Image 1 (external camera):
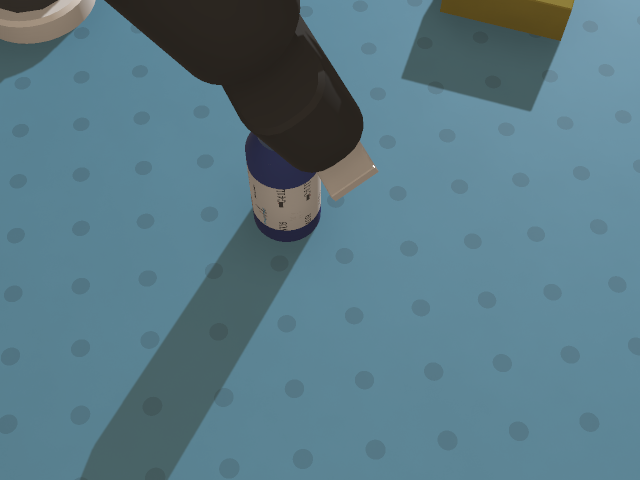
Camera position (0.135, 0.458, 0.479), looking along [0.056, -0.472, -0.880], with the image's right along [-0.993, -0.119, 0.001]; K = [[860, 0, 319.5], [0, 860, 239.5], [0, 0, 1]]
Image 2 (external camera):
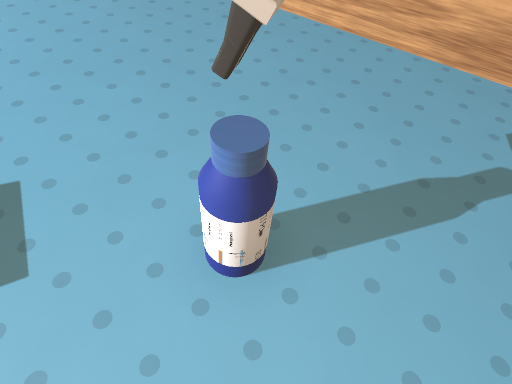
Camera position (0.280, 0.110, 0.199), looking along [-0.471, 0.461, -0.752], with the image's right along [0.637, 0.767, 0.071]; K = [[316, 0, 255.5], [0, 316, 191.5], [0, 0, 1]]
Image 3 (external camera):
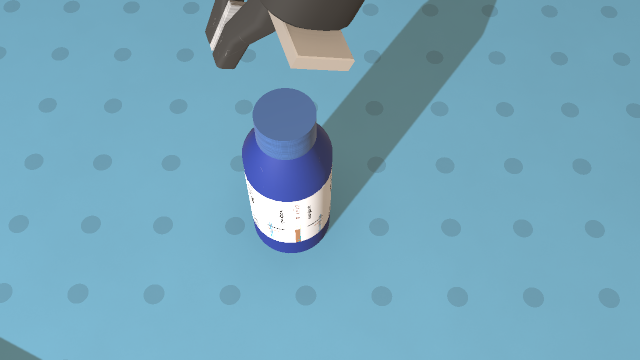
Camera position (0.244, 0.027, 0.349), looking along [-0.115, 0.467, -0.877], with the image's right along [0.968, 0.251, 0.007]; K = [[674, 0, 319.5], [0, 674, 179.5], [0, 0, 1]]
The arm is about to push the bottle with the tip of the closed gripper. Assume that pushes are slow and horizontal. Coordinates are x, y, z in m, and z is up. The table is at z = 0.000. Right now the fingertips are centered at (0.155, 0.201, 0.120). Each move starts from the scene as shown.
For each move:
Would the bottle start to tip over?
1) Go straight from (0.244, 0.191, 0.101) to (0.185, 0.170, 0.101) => Yes.
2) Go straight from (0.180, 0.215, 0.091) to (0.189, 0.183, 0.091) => Yes.
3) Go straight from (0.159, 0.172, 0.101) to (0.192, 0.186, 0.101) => Yes.
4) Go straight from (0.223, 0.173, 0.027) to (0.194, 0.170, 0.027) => No.
